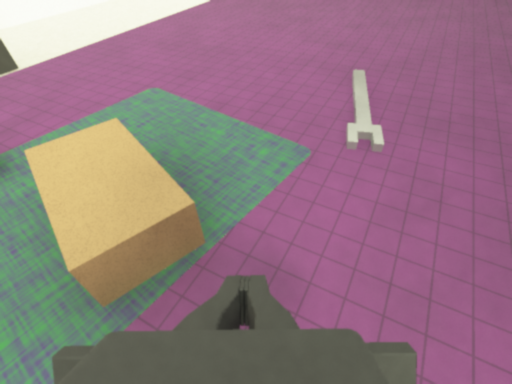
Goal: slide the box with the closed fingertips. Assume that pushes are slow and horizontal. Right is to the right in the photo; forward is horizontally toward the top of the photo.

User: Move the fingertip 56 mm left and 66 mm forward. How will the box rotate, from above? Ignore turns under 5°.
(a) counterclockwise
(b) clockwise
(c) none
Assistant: a

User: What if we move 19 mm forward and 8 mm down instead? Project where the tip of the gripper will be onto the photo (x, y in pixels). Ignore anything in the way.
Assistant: [248, 267]

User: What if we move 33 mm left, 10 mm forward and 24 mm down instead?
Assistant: [193, 294]

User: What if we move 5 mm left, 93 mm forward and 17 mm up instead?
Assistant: [241, 154]

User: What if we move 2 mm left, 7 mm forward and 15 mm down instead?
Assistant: [245, 291]

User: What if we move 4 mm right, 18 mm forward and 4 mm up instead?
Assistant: [254, 255]

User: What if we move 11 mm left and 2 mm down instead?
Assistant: [225, 292]
